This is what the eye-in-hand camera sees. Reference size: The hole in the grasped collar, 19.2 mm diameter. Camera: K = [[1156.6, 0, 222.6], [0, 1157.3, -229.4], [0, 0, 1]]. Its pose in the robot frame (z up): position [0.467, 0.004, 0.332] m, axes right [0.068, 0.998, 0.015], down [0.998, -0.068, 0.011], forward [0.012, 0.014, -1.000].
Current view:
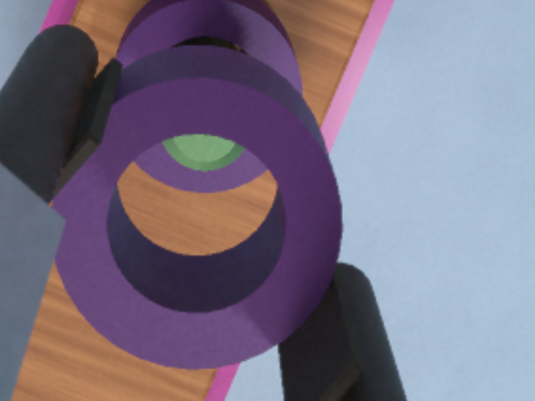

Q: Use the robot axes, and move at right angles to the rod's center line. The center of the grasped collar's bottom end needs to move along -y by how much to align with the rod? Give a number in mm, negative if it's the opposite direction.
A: -0.6

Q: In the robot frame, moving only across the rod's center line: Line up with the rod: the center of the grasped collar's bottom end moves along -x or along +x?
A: +x

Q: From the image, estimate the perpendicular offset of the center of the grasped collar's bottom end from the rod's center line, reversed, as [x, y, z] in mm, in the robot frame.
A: [4.4, 0.6, 0.0]

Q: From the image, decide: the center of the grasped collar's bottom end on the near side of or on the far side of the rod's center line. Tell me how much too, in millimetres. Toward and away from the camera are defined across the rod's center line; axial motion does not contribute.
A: 4.4 mm to the near side

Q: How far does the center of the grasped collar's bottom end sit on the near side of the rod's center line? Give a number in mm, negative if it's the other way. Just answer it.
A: 4.4

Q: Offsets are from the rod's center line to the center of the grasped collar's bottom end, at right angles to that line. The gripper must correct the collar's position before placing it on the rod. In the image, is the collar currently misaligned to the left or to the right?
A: To the left
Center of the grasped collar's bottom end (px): (197, 175)
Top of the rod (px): (205, 128)
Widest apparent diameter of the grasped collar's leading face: 262 px
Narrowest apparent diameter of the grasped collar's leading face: 259 px
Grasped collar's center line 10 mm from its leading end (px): (197, 207)
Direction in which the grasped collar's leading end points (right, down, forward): [-0.01, -0.01, 1.00]
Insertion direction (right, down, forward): [-0.01, -0.01, 1.00]
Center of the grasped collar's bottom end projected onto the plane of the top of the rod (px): (199, 99)
